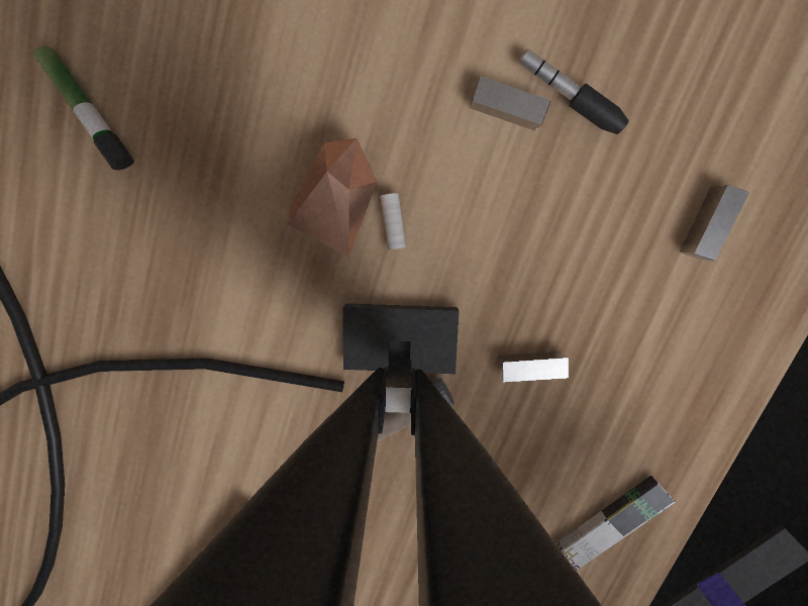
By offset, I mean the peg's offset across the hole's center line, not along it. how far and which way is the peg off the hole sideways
1.8 mm right

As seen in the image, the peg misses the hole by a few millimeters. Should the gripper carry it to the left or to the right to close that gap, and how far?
To the left, 1.8 mm

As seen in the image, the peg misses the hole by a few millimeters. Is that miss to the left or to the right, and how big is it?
To the right, 1.8 mm

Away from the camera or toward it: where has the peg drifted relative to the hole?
Away from it

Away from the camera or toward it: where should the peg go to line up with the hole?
Toward it

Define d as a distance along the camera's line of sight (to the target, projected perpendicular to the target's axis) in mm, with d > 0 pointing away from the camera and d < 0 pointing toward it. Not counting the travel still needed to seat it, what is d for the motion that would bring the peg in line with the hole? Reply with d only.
-4.1

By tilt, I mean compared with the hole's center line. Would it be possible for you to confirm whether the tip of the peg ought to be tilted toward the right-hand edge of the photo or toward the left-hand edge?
It ought to be tilted toward the right-hand edge.
